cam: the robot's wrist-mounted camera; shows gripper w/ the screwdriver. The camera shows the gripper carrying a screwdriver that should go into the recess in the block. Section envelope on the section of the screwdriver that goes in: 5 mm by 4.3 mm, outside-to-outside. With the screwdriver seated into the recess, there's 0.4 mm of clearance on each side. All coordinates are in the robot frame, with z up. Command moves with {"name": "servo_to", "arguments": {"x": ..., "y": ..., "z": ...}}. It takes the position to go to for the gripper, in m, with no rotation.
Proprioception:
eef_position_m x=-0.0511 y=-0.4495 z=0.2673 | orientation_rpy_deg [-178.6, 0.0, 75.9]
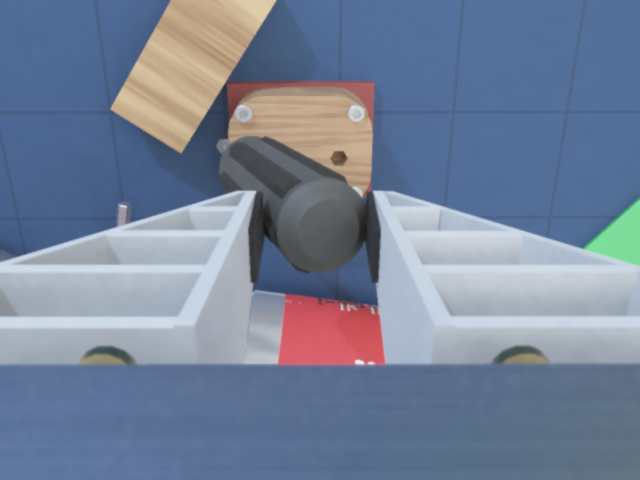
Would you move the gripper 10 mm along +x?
{"name": "servo_to", "arguments": {"x": -0.0411, "y": -0.4495, "z": 0.2673}}
